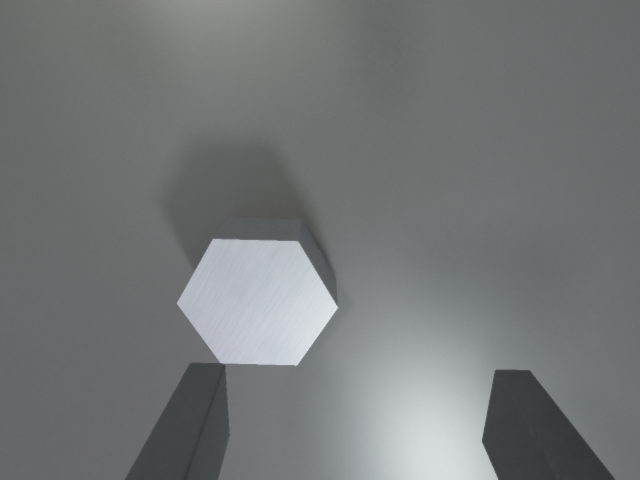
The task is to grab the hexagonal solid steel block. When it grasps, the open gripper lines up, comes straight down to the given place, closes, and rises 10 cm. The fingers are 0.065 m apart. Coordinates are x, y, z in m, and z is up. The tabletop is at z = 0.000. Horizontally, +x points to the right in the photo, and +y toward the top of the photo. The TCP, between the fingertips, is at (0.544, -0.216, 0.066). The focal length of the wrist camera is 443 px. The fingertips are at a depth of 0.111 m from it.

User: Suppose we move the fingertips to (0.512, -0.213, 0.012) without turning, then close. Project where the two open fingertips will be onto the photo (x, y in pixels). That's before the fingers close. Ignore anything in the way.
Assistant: (169, 289) and (348, 293)

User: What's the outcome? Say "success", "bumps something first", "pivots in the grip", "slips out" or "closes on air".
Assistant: success

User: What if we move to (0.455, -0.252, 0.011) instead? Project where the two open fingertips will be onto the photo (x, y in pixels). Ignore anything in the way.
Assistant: (40, 378) and (203, 381)

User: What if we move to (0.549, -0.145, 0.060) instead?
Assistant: (234, 104) and (549, 110)

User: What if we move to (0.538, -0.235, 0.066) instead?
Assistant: (211, 458) and (457, 464)
